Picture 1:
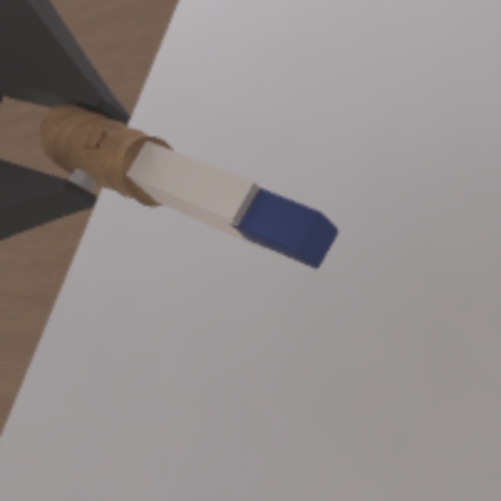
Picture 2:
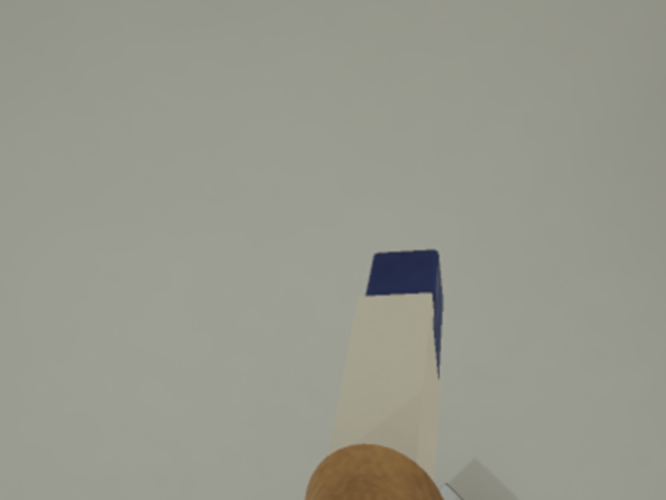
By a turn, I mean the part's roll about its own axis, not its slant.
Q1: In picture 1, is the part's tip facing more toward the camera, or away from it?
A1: toward

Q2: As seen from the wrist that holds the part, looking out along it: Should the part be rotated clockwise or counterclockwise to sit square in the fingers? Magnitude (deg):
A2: clockwise, 7°

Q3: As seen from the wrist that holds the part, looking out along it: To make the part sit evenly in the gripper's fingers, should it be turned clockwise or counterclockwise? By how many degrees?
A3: clockwise, 7°

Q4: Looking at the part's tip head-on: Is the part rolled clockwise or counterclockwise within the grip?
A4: clockwise
